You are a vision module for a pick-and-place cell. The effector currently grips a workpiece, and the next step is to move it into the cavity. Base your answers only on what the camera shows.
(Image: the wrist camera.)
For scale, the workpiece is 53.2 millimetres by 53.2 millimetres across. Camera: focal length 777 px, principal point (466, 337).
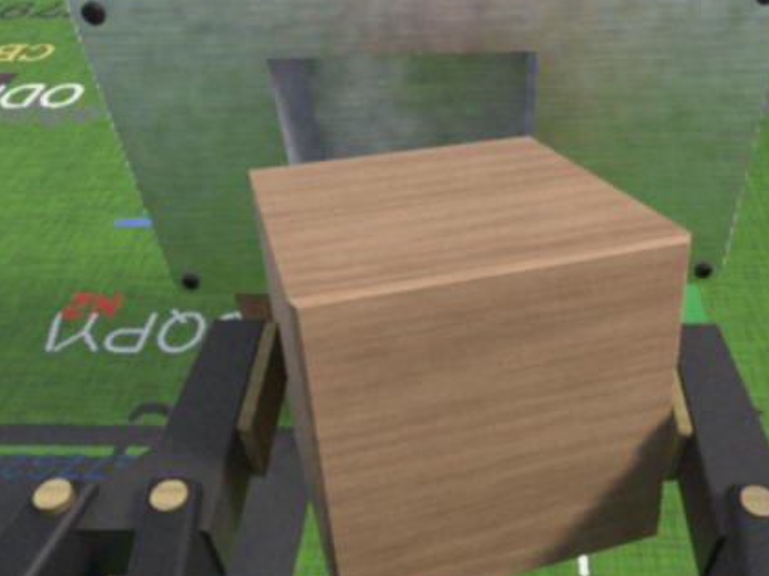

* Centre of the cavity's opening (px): (412, 172)
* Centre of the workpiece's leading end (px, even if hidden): (404, 281)
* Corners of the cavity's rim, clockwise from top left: (266, 58), (537, 51), (530, 264), (312, 269)
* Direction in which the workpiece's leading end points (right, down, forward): [-0.32, -0.45, 0.84]
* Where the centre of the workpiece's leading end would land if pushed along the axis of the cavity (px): (414, 187)

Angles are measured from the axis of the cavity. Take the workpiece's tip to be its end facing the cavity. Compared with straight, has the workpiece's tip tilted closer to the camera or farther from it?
Farther from the camera.

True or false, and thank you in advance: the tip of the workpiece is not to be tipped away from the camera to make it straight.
True

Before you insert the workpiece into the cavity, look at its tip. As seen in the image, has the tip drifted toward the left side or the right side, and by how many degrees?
The left side, 17 degrees

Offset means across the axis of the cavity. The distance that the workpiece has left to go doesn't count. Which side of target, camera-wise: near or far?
Far.

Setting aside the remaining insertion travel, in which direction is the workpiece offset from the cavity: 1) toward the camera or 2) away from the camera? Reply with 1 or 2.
2

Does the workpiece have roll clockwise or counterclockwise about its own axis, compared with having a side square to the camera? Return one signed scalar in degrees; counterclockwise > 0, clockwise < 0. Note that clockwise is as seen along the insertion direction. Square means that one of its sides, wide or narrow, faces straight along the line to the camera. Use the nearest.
-26

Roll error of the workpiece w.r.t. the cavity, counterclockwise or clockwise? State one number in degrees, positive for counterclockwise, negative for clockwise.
-2

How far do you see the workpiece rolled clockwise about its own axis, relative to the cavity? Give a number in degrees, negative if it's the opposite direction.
2

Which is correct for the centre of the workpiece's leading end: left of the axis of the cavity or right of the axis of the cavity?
Right

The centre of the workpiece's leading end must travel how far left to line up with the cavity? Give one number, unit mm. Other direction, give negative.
0.8
